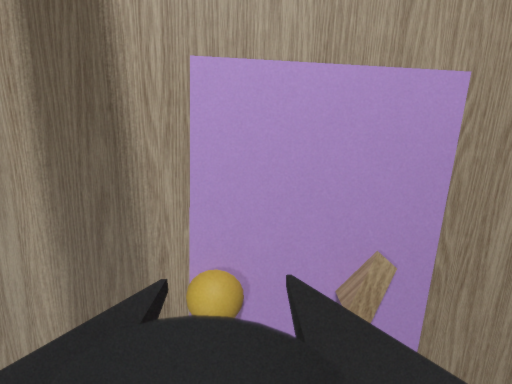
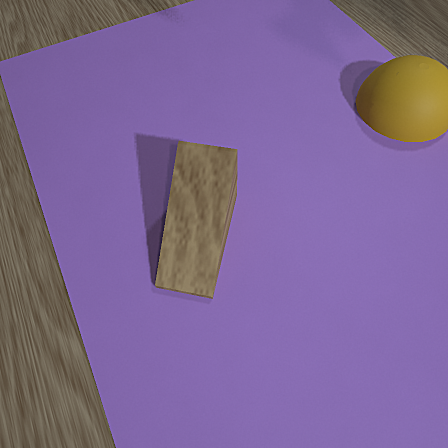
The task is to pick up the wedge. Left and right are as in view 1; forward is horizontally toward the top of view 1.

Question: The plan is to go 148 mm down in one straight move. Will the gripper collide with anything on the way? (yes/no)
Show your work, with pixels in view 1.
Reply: Path of the gripper's tip: (227, 282) to (238, 192)
Height above the table: 189 mm to 40 mm
Nothing is in the way.
Answer: no
